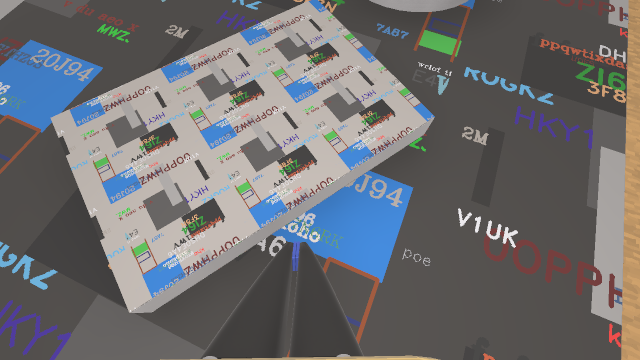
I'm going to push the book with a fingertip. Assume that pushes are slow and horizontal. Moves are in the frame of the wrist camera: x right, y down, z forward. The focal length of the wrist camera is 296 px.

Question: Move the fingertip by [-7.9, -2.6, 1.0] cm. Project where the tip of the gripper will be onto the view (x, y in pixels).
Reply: [160, 198]

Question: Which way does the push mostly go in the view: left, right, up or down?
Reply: left

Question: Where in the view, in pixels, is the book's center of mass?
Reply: [248, 127]

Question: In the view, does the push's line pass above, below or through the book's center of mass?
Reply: Below it

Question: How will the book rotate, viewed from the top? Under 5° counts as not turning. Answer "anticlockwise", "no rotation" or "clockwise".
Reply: clockwise
